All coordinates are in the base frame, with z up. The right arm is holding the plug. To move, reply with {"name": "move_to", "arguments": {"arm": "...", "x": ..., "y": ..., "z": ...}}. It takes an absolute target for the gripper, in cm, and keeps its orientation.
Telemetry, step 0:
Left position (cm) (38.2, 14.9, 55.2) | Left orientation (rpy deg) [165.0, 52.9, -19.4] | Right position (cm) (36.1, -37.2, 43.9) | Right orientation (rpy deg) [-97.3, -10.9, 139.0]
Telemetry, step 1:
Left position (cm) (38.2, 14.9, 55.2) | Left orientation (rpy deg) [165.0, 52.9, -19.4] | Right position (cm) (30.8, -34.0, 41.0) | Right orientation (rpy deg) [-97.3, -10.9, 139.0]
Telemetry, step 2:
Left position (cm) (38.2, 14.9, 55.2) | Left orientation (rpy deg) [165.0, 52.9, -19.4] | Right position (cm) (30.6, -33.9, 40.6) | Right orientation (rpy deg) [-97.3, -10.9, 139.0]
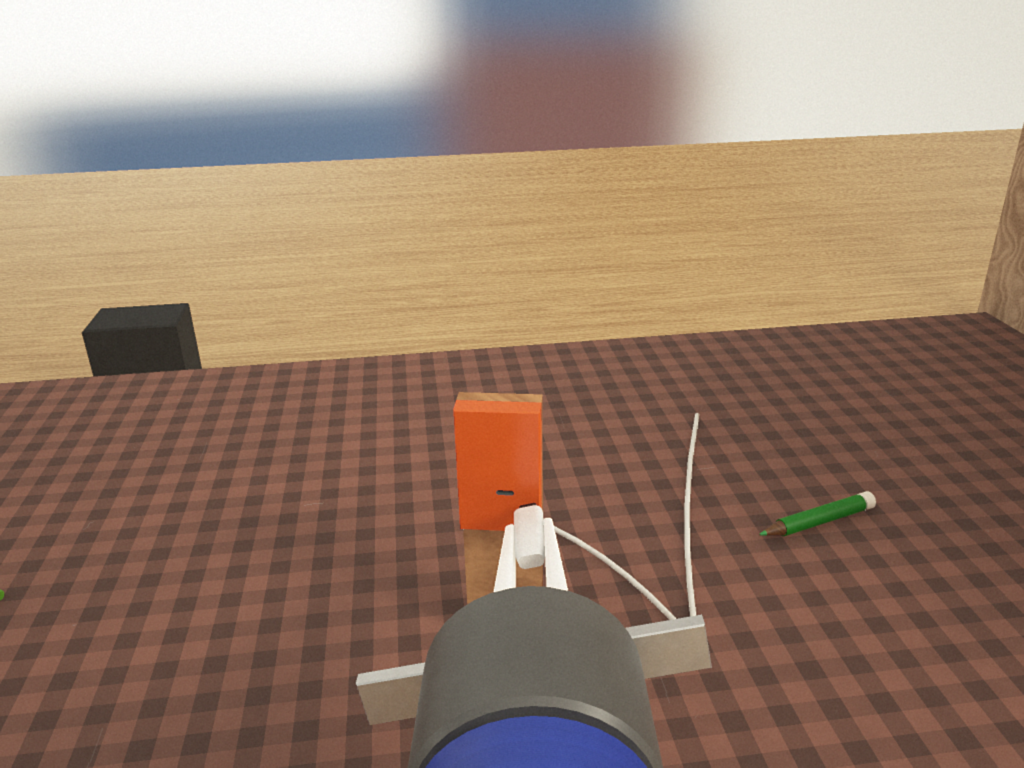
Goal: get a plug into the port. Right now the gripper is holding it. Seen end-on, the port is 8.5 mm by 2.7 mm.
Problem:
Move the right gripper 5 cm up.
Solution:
{"name": "move_to", "arguments": {"arm": "right", "x": 30.6, "y": -33.9, "z": 45.6}}
